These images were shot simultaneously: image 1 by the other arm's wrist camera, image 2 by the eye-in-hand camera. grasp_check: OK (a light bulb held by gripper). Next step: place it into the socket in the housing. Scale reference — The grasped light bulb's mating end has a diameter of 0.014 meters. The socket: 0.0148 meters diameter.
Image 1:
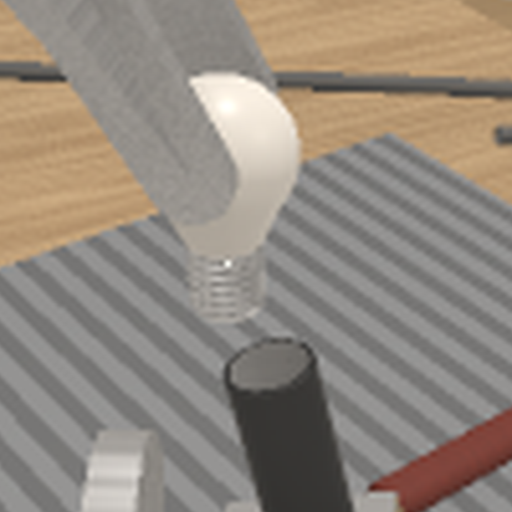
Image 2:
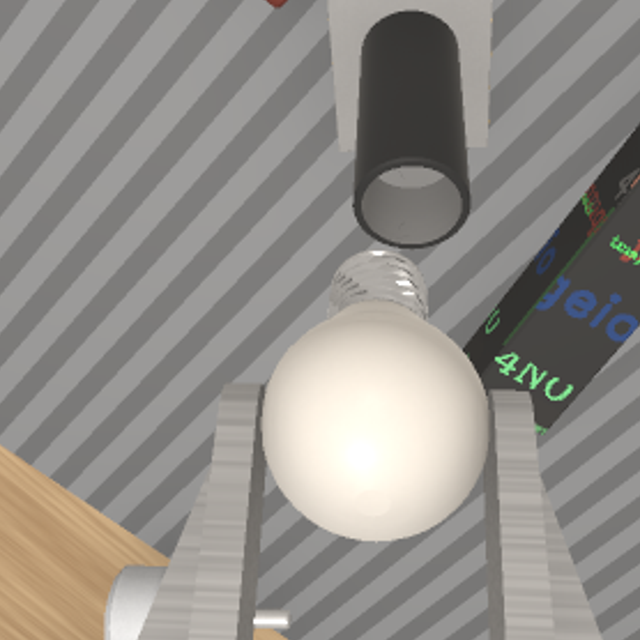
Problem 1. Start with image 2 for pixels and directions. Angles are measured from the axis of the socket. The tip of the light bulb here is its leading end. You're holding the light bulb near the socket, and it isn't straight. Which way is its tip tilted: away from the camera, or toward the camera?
away

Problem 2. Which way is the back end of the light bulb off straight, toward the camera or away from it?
Toward the camera, by 11°.

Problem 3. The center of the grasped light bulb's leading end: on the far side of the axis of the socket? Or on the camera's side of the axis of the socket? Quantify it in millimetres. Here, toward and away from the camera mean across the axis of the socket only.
Far side, 6.2 mm

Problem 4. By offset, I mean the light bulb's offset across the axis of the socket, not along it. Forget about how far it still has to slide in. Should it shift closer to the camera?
Yes

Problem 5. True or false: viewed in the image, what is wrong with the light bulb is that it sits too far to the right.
False

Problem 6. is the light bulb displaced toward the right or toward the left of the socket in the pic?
toward the left
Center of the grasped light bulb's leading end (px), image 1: (227, 302)
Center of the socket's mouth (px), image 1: (269, 365)
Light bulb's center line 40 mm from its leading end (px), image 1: (217, 103)
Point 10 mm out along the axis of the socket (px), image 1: (256, 320)
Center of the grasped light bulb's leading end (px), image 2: (378, 288)
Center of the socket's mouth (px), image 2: (411, 206)
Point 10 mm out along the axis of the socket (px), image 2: (412, 251)
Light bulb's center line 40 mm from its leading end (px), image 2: (373, 478)
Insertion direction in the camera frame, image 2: [0.07, -0.66, 0.75]
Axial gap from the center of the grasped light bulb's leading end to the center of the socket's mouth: 11.1 mm
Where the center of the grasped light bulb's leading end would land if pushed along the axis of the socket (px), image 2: (379, 238)
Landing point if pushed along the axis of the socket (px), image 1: (241, 352)

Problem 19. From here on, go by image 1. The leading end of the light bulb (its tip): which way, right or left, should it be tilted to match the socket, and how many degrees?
Right, 10°

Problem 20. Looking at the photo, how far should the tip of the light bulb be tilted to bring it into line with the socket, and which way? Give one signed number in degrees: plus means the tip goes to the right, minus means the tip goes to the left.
10°
